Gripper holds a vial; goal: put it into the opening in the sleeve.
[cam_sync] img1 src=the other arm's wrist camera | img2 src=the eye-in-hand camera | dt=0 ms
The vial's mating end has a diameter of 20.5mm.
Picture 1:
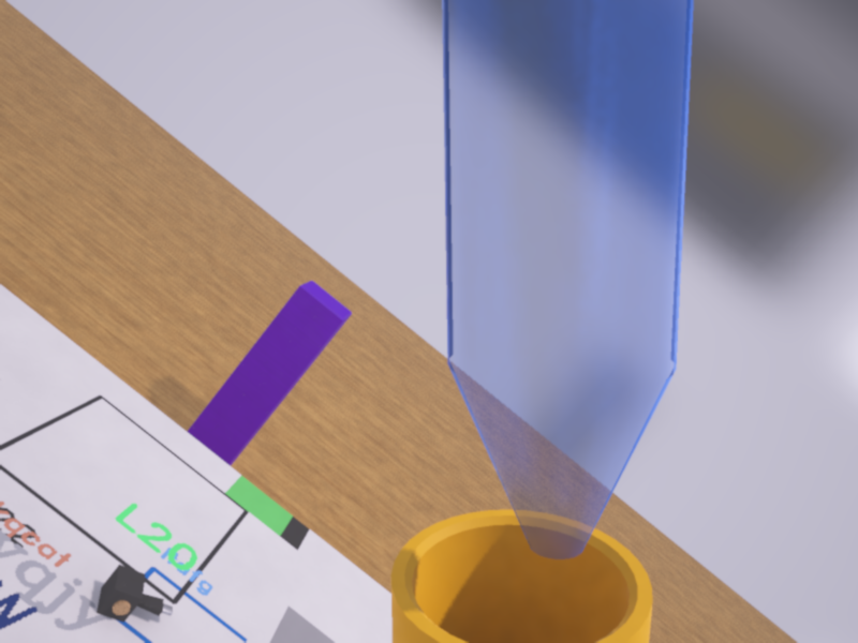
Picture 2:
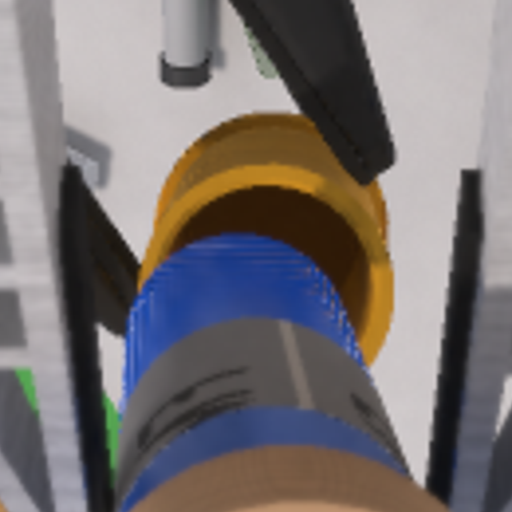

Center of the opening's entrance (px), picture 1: (519, 574)
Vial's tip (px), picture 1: (556, 545)
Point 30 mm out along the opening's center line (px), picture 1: (529, 280)
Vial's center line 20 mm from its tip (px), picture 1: (559, 344)
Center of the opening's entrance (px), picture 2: (266, 293)
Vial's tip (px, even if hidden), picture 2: (231, 308)
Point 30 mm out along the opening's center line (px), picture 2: (262, 340)
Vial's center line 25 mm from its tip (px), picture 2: (239, 360)
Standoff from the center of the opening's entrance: 4.0 mm
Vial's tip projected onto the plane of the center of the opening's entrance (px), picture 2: (232, 303)
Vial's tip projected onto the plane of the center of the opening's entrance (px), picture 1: (554, 581)

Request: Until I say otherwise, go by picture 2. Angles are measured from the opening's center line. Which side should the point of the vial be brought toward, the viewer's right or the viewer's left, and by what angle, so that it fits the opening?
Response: The viewer's right, 3°

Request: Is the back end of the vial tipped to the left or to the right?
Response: right

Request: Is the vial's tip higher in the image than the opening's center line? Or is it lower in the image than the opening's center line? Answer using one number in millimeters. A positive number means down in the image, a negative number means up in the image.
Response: 1.0

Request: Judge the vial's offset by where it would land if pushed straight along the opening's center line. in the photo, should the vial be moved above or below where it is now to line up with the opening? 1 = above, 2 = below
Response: 1

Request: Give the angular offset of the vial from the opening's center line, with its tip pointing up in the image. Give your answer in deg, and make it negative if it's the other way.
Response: 2

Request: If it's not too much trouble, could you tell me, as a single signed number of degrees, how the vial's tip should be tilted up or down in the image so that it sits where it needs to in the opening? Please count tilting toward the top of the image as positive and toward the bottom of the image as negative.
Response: -2°
